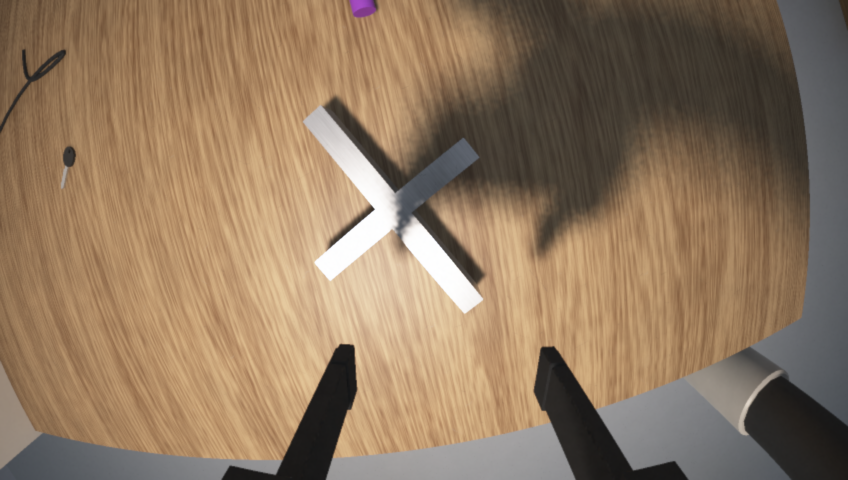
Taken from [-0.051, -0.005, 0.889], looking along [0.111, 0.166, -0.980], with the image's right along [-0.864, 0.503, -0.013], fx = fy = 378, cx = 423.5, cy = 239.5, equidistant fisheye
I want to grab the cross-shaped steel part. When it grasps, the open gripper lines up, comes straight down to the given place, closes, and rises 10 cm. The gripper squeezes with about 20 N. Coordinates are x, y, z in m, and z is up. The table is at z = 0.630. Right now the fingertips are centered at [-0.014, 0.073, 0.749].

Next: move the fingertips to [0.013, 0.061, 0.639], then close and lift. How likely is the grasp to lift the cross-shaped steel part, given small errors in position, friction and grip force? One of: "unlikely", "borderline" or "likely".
unlikely
